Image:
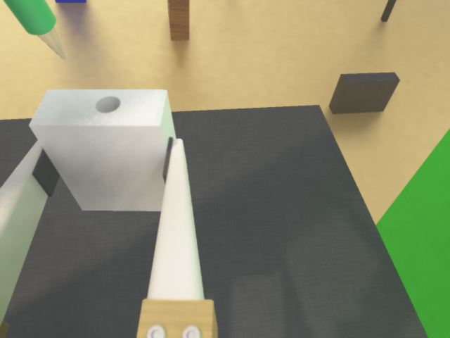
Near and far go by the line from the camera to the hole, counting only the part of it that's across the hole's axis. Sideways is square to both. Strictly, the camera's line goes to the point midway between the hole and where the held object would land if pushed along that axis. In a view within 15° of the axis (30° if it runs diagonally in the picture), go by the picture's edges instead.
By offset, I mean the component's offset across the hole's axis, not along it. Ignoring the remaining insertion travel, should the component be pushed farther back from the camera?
No.
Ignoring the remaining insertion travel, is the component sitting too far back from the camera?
Yes.
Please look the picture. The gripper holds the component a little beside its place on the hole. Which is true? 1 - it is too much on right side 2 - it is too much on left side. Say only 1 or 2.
2
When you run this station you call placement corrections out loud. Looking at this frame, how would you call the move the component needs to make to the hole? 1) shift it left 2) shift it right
2
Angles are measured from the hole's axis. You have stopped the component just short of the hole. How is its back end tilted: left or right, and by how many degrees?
Left, 8.4°
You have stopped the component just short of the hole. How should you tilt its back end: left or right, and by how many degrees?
Right, 8.4°
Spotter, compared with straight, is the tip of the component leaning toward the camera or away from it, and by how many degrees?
Away from the camera, 11.4°
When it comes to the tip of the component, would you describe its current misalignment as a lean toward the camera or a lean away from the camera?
Away
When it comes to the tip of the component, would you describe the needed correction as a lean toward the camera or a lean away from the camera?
Toward
